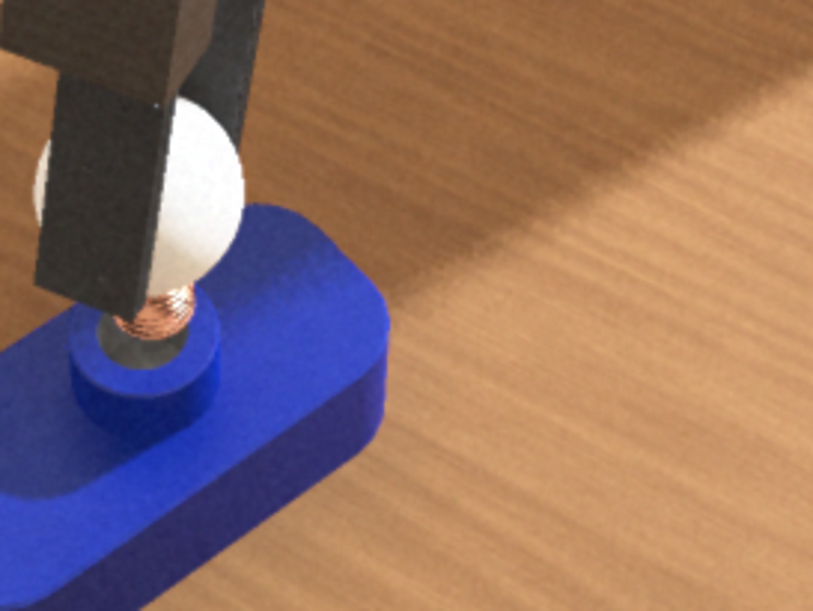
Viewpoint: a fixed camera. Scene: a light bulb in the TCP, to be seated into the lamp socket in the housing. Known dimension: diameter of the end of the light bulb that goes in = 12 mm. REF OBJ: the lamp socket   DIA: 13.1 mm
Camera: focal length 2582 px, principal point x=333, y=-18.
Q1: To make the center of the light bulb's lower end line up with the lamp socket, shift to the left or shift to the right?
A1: Left

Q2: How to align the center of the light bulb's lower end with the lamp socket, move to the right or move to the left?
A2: Left

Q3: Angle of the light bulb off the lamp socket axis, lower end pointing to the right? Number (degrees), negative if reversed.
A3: 1.8

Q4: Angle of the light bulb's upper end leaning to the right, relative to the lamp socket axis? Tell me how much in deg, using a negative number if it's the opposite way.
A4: -1.8

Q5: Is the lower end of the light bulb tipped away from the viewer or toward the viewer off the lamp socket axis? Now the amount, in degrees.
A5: Away, 1.8°

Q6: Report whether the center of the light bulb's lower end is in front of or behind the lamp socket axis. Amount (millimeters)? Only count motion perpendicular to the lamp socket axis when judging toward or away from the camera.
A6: In front, 3.1 mm

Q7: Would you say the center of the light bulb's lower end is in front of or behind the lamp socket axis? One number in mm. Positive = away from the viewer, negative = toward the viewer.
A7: -3.1

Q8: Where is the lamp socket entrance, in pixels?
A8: x=143, y=330

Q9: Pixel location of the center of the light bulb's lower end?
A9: x=153, y=304

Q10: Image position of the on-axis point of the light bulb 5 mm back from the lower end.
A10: x=150, y=285

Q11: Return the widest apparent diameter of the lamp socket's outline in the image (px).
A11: 92 px

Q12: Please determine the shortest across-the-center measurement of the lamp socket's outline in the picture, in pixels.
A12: 77 px

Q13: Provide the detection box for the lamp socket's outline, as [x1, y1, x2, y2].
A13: [97, 292, 189, 370]

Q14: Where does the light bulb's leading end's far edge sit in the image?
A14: x=150, y=269

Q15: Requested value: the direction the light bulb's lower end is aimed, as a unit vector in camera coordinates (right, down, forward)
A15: [0.01, 0.62, 0.78]

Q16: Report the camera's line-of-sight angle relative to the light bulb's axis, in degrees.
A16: 31.6°

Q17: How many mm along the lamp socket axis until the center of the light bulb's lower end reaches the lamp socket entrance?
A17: 11.0 mm

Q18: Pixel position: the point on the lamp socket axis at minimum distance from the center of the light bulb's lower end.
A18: x=139, y=287

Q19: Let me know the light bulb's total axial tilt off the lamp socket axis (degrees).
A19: 2.5°
